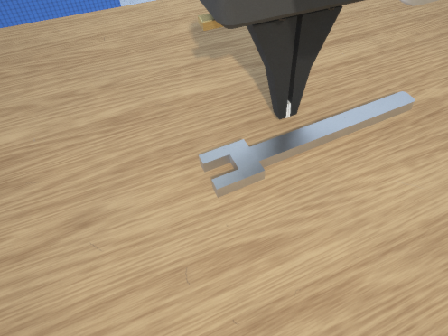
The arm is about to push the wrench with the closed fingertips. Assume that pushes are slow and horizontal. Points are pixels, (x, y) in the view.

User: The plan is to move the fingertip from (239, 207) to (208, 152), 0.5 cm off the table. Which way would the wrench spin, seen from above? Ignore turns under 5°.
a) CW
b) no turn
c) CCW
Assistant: a
